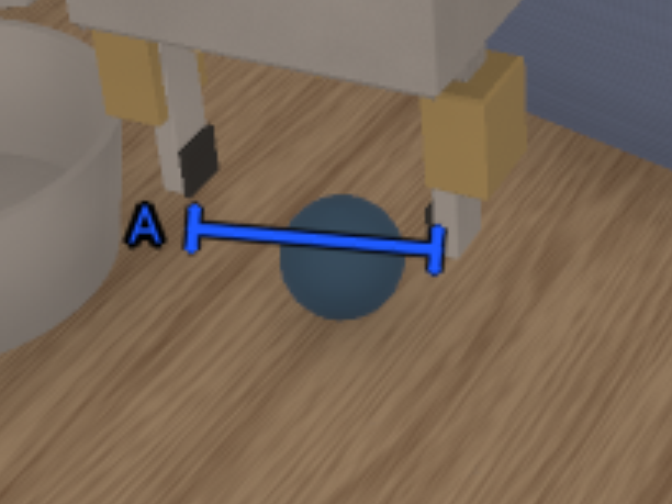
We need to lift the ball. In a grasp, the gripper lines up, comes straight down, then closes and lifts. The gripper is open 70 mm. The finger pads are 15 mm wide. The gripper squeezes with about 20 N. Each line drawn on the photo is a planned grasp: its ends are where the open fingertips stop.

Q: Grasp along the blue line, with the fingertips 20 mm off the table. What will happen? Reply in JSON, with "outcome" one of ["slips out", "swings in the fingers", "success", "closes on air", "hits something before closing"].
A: {"outcome": "success"}
